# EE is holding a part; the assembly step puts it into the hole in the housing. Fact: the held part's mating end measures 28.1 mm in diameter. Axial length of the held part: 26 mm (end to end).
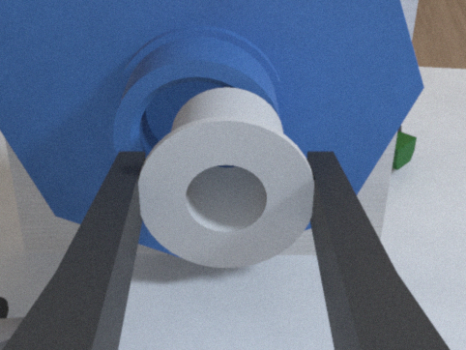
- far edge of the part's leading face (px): (224, 185)
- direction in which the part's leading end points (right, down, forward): [0.01, -0.48, 0.88]
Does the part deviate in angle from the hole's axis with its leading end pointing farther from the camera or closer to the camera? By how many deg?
1° closer
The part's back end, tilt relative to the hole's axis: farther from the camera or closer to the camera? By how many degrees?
1° farther
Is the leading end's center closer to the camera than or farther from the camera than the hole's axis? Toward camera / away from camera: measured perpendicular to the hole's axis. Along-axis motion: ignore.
closer
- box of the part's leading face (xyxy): [171, 88, 282, 184]
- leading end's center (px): (227, 138)
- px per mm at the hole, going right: 3.9
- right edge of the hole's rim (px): (256, 141)
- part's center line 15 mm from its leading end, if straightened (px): (227, 169)
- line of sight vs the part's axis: 30°
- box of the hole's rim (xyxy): [138, 85, 256, 188]
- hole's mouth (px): (197, 139)
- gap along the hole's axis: 1 mm
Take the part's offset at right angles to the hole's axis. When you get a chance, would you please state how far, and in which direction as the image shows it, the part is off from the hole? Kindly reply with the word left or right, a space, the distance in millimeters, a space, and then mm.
right 7 mm
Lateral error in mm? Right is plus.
7 mm
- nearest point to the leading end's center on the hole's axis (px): (197, 142)
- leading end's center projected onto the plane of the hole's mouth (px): (227, 135)
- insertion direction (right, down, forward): [0.00, -0.46, 0.89]
